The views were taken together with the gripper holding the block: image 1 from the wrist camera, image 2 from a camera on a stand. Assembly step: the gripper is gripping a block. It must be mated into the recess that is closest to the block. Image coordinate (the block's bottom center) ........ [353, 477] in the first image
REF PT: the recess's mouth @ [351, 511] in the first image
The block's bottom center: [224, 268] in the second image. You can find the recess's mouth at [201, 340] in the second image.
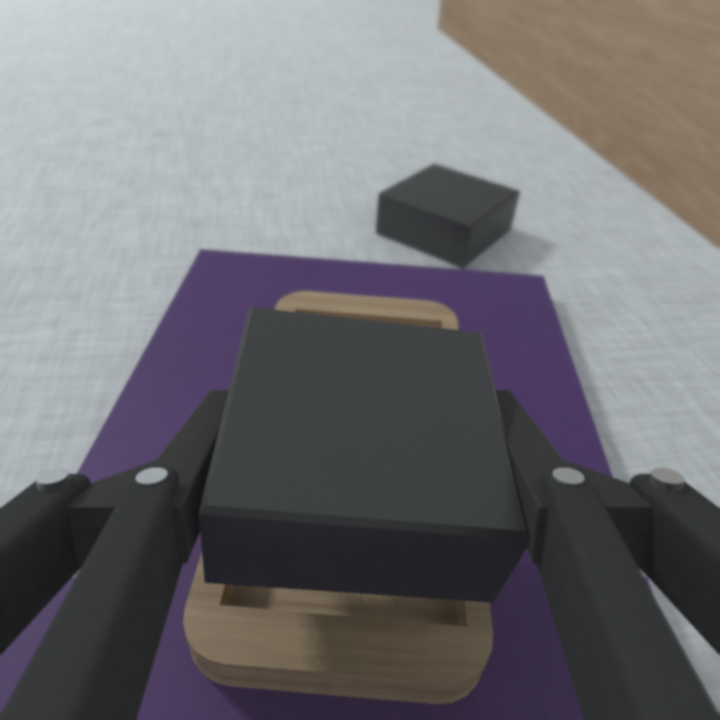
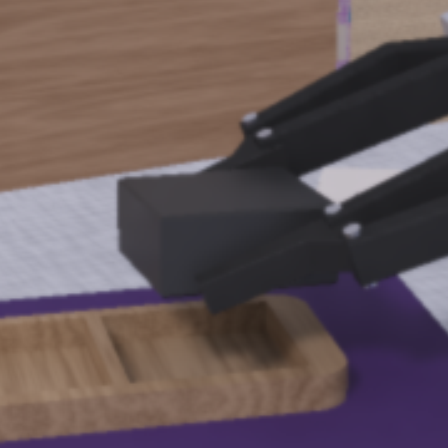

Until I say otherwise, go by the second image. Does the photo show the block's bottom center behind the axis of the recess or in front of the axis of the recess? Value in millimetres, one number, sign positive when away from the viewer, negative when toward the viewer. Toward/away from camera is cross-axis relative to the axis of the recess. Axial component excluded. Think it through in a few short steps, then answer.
The second image: bottom at [224, 268], recess at [201, 340]
The first image: bottom at [353, 477], recess at [351, 511]
Let g be the gap along the axis, d the offset away from the second image's camera, and s the offset to the right in the second image
s ≈ 6.9 mm
In the second image it looks 20.5 mm out along the axis: 0.92 g + 0.38 d = 20.5
In the first image it looks -0.3 mm across the axis (right is positive): 0.97 d - 0.22 s = -0.3
Solving: g = 21.8 mm, d = 1.3 mm
Answer: 1.3
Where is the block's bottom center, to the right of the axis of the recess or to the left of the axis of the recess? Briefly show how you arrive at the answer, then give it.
Bottom at [224, 268], recess at [201, 340]
Gap along the axis ≈ 21.7 mm
Pushed straight in, it lands at [224, 338]
Its miss has a component of 23.6 px to the right
Scale that way ≈ 3.42 px/mm
Offset = 23.6 / 3.42 = 6.9 mm
Answer: Right
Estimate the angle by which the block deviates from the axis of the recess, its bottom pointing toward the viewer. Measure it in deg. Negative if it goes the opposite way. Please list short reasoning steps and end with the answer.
Bottom at [224, 268]
20 mm back along its center line: [224, 200]
If it were straight, that would be at [224, 202]
The difference has a component of 2.0 px away from the viewer
At about 1.12 px/mm, that's 2.0 / 1.12 = 1.8 mm
Its top leans asin(1.8 / 20) = 5° that way, so its bottom points toward the viewer
Answer: 5
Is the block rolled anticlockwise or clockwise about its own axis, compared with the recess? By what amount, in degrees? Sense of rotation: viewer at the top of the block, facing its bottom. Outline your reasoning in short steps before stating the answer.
Across its bottom, its midline runs from [141, 275] to [306, 262]
Matched to the recess, that would run from [140, 273] to [307, 263]
So it's rolled about 3° anticlockwise
Answer: Anticlockwise, 3°
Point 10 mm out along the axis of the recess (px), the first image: [353, 485]
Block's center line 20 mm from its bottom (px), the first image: [366, 413]
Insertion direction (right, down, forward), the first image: [-0.05, 0.76, 0.64]
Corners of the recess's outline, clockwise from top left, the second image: [99, 316], [266, 301], [310, 366], [129, 383]
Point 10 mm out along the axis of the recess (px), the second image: [201, 308]
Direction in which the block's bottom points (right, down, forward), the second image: [0.02, 0.93, 0.37]
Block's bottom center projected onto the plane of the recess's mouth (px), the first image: [348, 536]
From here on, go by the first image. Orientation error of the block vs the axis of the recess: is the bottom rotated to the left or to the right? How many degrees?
Left, 5°
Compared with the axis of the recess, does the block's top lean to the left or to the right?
Right
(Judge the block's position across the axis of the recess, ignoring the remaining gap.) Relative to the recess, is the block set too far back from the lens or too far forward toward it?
Too far forward toward the lens, 7.0 mm.
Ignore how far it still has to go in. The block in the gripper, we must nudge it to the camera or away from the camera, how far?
Away from the camera, 7.0 mm.
